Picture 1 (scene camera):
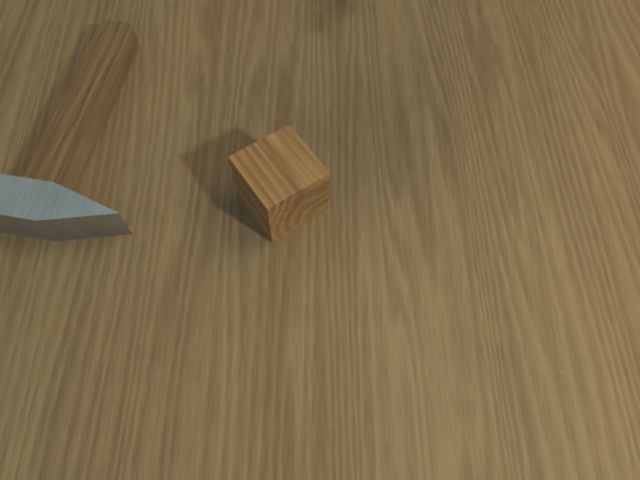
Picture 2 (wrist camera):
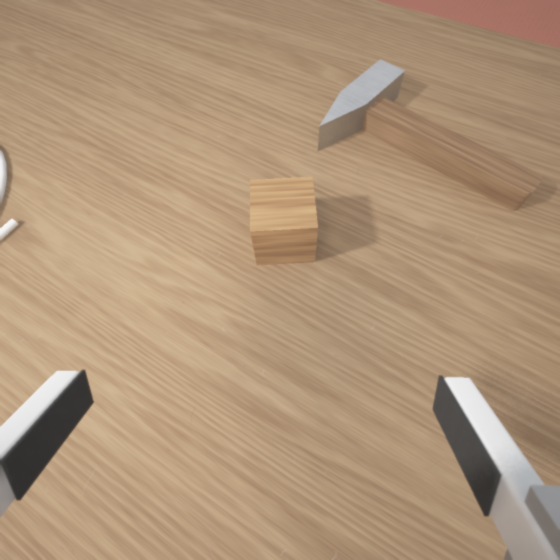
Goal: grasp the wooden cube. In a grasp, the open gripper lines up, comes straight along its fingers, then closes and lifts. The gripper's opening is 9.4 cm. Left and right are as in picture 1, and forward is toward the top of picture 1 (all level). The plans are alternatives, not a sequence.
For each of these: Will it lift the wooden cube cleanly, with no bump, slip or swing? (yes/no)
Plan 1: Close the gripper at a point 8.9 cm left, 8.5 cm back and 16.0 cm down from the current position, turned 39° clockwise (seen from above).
no
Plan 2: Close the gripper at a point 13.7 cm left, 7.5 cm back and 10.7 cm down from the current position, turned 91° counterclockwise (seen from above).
yes
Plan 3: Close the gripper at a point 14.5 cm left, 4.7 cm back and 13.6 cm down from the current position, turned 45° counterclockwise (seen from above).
no
